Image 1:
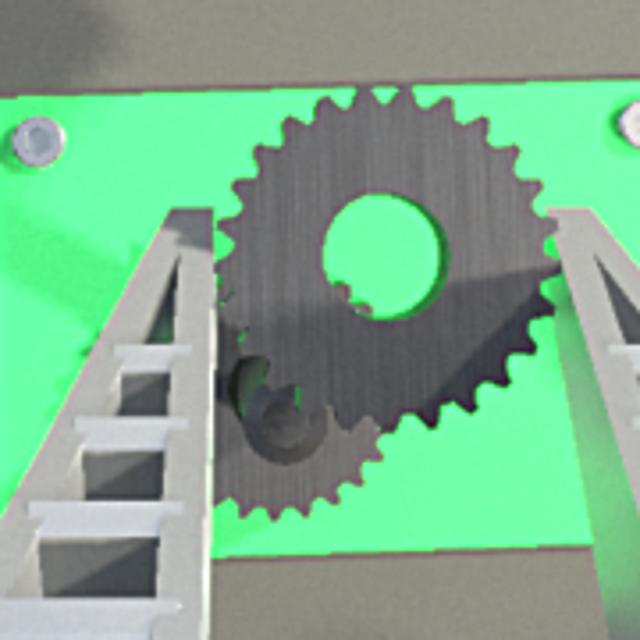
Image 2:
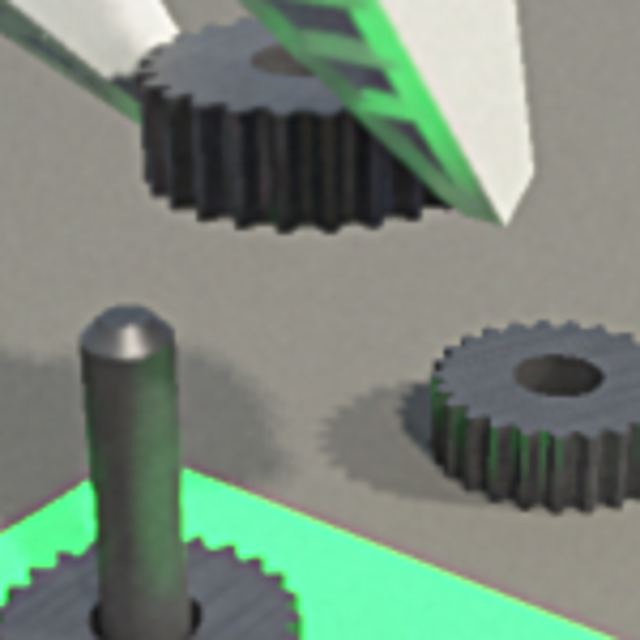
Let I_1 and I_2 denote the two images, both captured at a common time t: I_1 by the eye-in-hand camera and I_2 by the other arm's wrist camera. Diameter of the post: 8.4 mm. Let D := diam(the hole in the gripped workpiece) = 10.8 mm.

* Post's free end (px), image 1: (285, 423)
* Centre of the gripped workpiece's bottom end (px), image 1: (378, 255)
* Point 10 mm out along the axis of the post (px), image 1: (290, 436)
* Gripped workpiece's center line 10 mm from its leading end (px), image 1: (387, 256)
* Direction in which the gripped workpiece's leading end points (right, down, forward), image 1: [0.00, 0.14, 0.99]
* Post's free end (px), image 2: (125, 315)
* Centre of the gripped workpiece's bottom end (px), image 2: (315, 169)
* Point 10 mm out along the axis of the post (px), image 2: (118, 208)
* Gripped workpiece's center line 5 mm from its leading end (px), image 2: (314, 114)
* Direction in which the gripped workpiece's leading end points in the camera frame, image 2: [0.05, 0.91, 0.41]
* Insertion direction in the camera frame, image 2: [0.04, 0.90, 0.43]
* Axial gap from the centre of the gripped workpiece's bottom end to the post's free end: 1.0 cm
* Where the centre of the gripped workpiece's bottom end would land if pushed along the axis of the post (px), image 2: (317, 276)
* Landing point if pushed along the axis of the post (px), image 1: (368, 253)
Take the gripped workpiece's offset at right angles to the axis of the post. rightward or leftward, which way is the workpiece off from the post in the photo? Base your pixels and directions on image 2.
rightward
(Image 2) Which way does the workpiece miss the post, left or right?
right
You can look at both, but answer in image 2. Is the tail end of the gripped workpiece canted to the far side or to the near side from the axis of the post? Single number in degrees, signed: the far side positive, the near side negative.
+1
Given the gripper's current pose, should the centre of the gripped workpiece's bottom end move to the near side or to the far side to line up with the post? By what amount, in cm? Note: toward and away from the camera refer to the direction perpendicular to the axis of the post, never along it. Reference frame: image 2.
0.7 cm to the near side
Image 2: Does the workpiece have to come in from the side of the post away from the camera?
Yes
